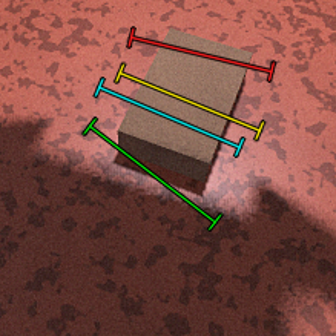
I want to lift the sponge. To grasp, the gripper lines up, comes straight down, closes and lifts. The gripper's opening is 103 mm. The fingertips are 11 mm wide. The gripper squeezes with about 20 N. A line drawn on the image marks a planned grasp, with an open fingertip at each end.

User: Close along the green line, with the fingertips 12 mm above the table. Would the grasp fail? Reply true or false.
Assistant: true
